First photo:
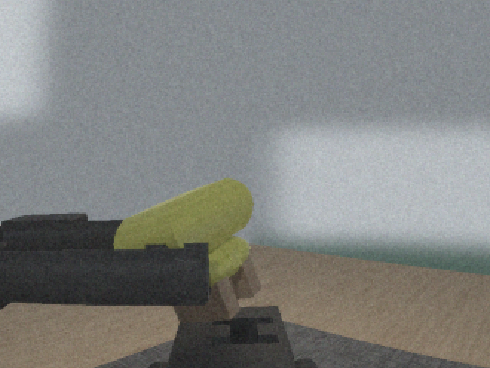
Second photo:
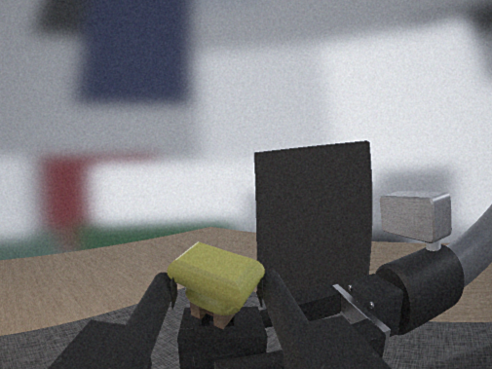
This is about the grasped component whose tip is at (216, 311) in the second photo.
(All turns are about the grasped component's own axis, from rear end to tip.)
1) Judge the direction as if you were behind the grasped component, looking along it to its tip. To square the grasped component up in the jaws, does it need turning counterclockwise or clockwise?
Counterclockwise

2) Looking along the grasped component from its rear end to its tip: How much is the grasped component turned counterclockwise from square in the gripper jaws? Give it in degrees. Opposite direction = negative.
-32
